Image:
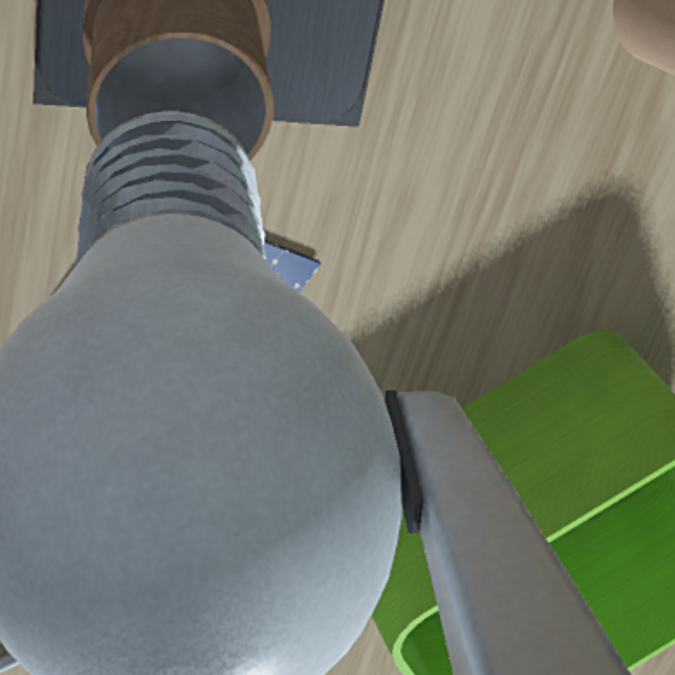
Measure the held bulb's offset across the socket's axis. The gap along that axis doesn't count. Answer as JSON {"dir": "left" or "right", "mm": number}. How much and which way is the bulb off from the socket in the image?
{"dir": "left", "mm": 2}

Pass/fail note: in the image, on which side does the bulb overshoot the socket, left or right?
Left

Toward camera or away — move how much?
3 mm toward the camera.

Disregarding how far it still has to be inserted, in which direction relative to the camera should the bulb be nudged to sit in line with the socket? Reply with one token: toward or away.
toward
